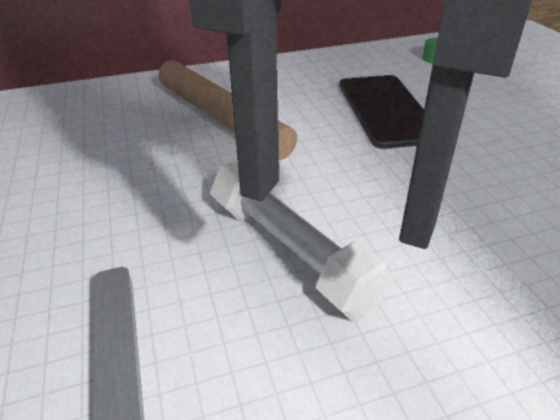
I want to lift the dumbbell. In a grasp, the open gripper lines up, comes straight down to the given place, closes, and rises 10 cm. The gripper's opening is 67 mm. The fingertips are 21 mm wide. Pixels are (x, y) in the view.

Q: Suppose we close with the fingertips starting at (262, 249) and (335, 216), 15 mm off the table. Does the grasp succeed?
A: Yes
